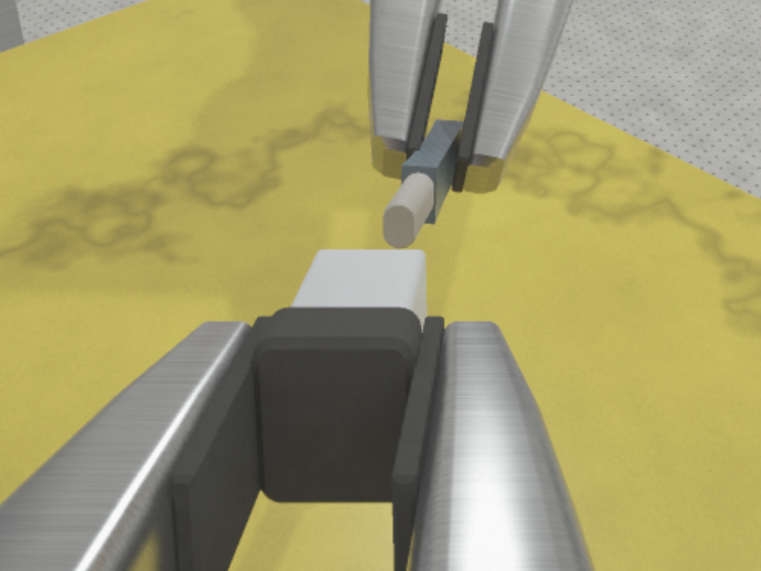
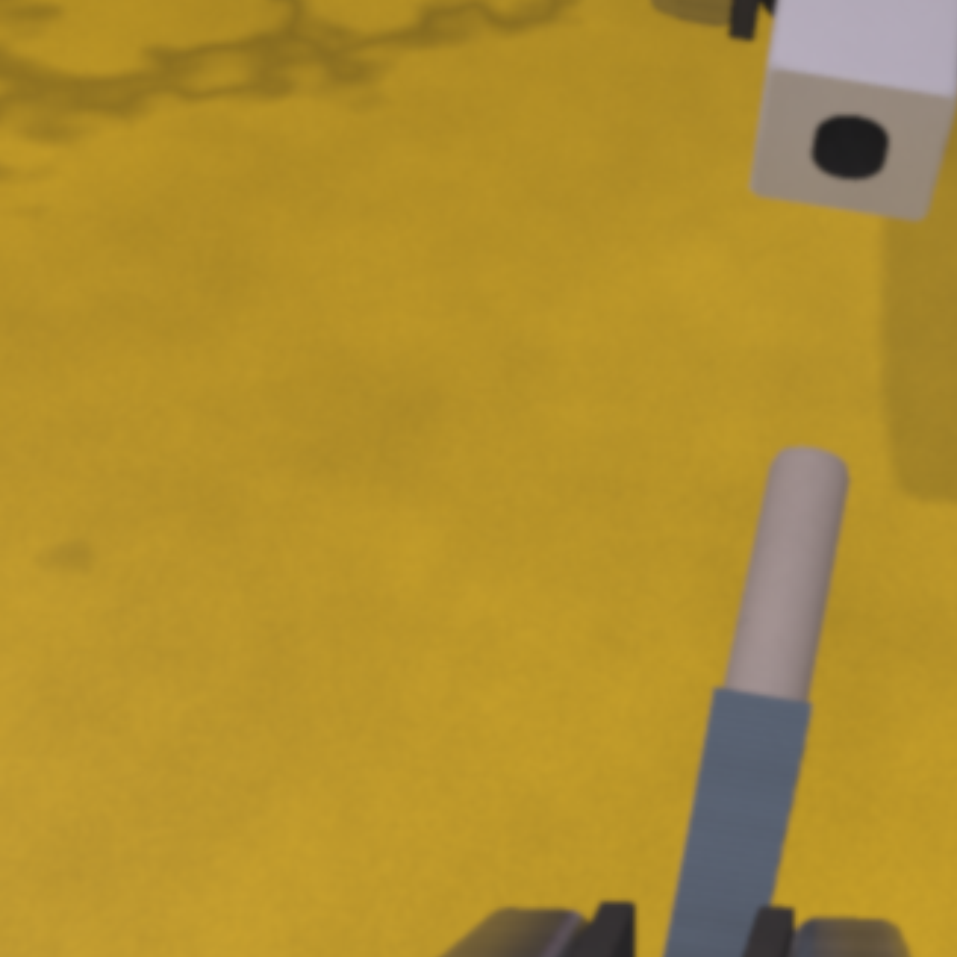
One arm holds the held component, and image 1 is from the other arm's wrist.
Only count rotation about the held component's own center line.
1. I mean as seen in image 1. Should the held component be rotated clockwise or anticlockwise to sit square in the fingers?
Clockwise

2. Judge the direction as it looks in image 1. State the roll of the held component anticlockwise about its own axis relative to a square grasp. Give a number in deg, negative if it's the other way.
8

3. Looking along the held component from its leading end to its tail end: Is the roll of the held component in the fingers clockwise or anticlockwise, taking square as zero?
Anticlockwise
